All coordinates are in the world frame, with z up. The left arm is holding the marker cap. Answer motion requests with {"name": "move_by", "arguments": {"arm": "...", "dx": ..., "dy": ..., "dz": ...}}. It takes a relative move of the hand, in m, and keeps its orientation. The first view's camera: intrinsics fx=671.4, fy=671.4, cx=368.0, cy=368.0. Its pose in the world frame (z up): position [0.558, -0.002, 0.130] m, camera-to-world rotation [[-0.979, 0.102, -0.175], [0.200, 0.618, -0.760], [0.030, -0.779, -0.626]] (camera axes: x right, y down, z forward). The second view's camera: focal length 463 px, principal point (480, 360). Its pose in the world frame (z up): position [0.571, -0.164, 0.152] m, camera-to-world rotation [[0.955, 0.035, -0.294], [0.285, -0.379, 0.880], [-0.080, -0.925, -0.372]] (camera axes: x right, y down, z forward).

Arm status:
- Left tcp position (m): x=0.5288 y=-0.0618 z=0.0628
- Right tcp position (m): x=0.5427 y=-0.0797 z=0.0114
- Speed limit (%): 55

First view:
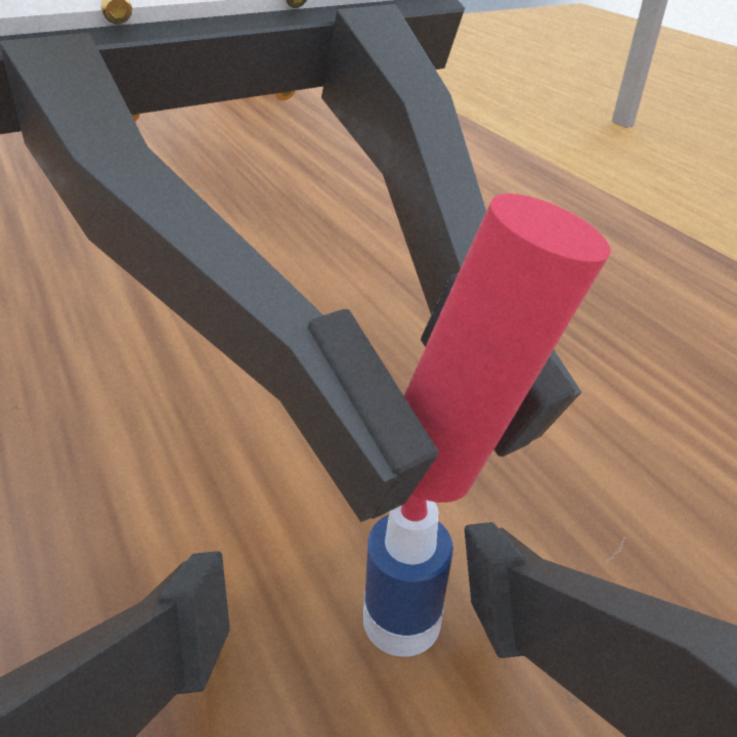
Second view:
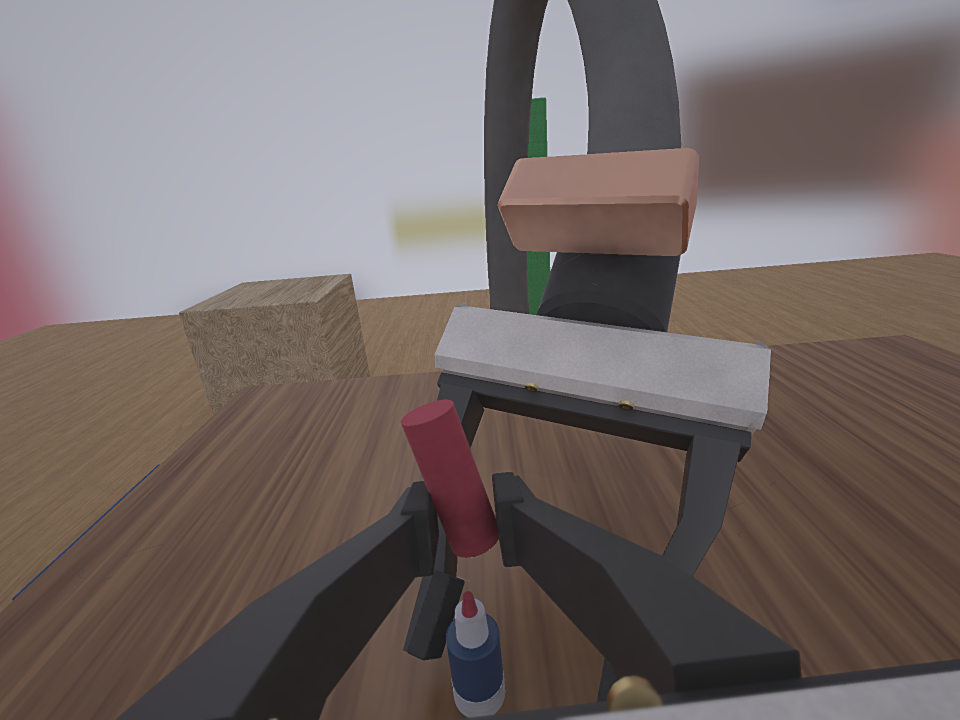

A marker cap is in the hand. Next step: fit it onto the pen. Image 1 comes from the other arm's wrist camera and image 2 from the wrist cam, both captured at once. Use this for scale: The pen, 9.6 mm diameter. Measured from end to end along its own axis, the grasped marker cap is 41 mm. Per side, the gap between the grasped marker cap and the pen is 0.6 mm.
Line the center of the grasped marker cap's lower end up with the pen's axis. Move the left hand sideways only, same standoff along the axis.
{"name": "move_by", "arguments": {"arm": "left", "dx": -0.0015, "dy": -0.0073, "dz": 0.0000}}
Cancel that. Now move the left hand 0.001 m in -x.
{"name": "move_by", "arguments": {"arm": "left", "dx": -0.0010, "dy": 0.0000, "dz": 0.0000}}
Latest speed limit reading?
55%
